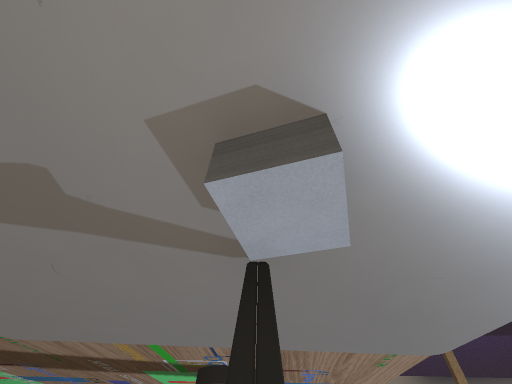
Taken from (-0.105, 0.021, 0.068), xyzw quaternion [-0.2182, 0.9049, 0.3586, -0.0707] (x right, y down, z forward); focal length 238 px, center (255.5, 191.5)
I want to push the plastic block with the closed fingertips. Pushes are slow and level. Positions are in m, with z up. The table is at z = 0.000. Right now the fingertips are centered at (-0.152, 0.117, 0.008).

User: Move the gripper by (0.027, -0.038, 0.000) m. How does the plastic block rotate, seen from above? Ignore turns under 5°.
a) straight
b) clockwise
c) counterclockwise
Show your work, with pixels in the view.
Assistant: The push goes from (257, 267) to (238, 201).
In the view, it goes mostly up.
The center of mass is at (283, 195). Projected to the push's height, it's at (283, 190).
The push's line passes left of the center of mass.
Pushing up, left of the center of mass, turns it clockwise.
Answer: b

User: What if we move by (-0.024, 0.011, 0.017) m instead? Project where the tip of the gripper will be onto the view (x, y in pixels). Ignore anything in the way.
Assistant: (290, 320)

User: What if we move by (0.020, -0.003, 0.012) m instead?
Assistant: (219, 277)

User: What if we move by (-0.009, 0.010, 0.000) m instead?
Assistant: (263, 280)

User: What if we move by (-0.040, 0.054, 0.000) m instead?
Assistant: (274, 318)

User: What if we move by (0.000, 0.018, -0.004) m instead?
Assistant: (243, 275)
